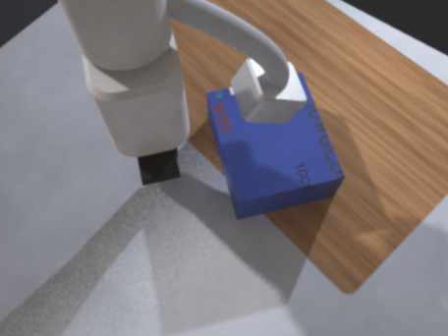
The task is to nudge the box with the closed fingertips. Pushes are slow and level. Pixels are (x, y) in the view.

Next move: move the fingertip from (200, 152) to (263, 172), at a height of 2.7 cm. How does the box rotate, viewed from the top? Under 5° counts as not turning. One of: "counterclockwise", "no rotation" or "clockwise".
counterclockwise

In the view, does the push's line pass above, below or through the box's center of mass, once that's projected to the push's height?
Below it

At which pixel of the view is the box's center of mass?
(270, 144)

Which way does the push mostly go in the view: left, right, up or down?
right
